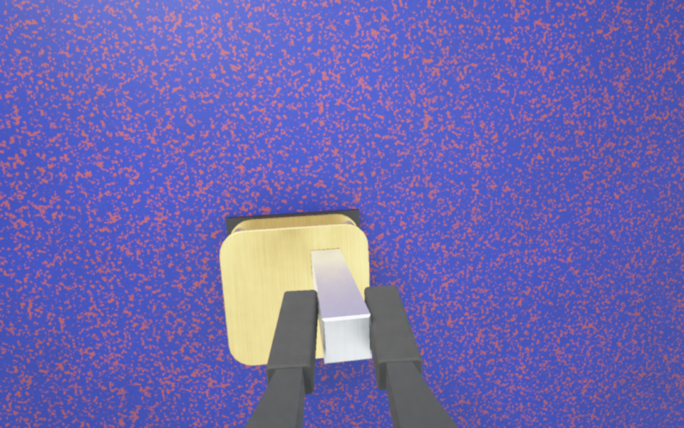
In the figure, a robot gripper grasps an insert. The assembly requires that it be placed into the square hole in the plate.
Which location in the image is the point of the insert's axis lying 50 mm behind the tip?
[339, 309]

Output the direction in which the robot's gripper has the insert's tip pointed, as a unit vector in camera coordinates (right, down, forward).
[-0.12, -0.16, 0.98]

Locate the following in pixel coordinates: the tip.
[326, 263]

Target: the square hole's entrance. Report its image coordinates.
[326, 263]

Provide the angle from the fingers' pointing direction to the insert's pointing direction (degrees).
10 degrees

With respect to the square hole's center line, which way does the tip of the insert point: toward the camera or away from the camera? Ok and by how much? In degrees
0 degrees

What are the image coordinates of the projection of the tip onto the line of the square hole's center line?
[326, 263]

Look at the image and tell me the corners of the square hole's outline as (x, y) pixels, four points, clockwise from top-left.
[310, 250], [340, 247], [341, 276], [312, 278]

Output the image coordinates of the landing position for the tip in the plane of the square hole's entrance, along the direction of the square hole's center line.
[326, 263]

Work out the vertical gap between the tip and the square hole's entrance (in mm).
0.2 mm

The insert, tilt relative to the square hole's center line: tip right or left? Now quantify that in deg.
0 degrees
